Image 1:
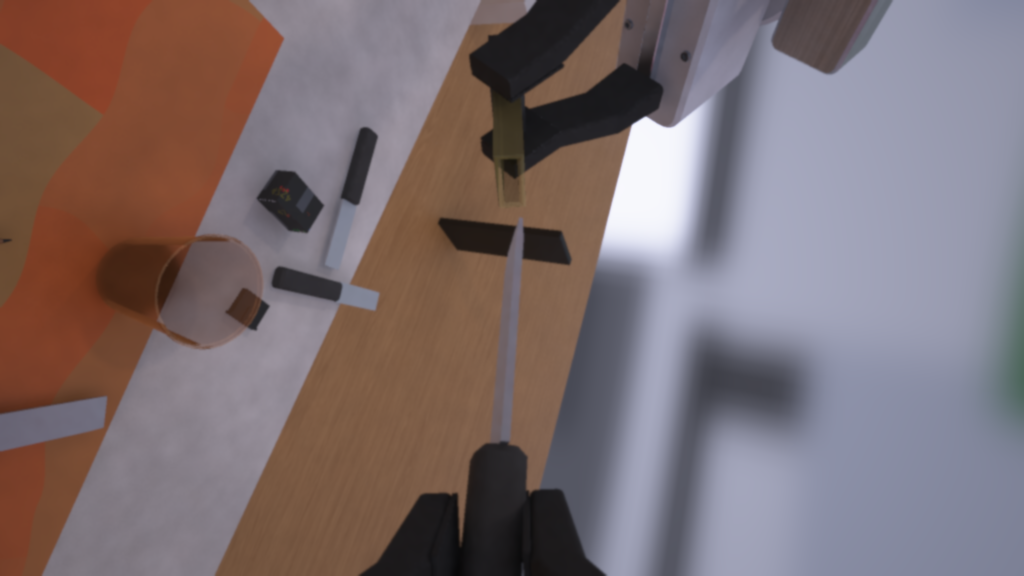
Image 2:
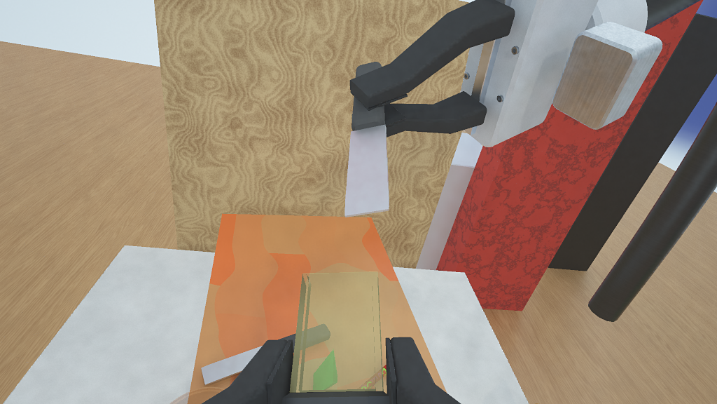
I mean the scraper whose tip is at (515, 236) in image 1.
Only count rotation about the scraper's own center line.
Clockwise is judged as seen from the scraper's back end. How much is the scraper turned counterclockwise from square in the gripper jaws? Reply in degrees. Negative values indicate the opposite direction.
-13

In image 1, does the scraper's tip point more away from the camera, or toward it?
away

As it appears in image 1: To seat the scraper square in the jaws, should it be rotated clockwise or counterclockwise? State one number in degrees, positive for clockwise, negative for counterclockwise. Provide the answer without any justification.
-13

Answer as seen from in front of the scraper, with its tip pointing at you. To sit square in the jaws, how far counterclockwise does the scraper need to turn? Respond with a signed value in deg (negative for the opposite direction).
-13

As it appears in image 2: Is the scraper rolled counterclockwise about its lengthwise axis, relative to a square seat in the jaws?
yes
